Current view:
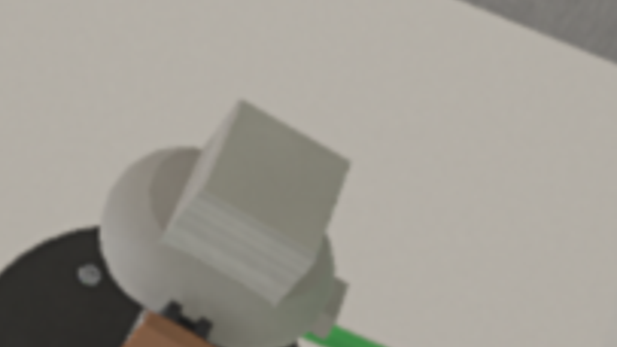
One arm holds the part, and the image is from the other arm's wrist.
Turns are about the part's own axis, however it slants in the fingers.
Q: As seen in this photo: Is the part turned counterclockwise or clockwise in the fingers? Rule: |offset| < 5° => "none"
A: none
